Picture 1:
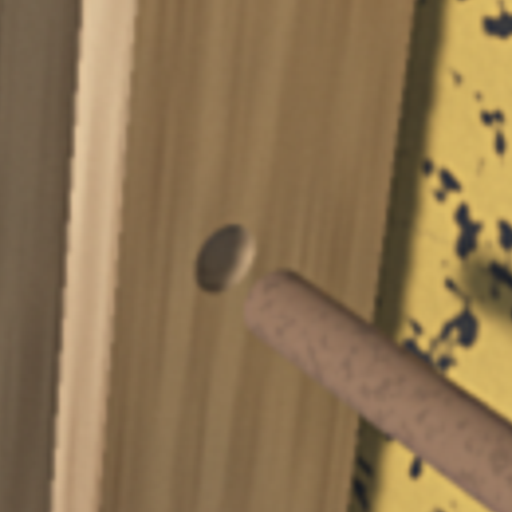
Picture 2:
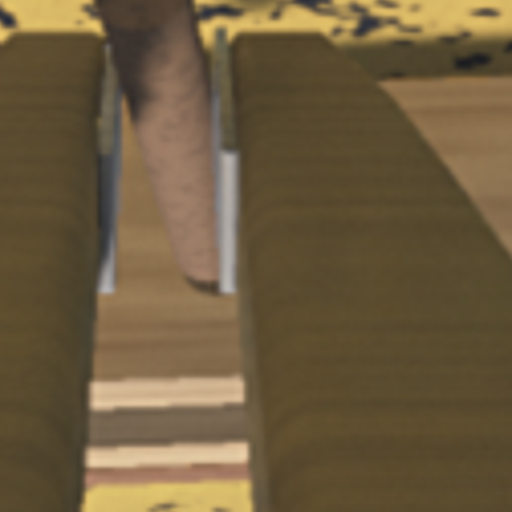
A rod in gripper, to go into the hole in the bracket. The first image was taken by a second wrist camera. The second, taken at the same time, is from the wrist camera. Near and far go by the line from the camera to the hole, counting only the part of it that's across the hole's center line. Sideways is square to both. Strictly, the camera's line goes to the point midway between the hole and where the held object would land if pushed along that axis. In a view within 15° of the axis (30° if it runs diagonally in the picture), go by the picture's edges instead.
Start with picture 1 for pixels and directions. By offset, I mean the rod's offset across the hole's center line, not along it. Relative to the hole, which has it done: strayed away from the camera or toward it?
toward
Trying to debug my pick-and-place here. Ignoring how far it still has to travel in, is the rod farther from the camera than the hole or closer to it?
Closer
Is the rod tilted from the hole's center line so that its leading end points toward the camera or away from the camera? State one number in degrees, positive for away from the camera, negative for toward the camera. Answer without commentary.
10.7
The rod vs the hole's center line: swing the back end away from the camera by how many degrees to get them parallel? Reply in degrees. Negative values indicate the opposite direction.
10.7
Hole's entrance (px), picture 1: (224, 259)
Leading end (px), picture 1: (277, 304)
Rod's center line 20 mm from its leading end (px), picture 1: (408, 399)
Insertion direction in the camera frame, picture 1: [-0.74, -0.40, 0.54]
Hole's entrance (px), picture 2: (215, 264)
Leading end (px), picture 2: (207, 247)
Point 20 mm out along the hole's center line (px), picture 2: (219, 175)
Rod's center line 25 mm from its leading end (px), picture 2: (189, 175)
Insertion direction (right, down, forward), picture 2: [0.00, 0.48, 0.88]
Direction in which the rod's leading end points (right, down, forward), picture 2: [0.08, 0.32, 0.95]
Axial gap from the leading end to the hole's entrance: 10.3 mm
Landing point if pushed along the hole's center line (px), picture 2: (206, 290)
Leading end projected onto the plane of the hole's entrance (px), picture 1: (200, 255)
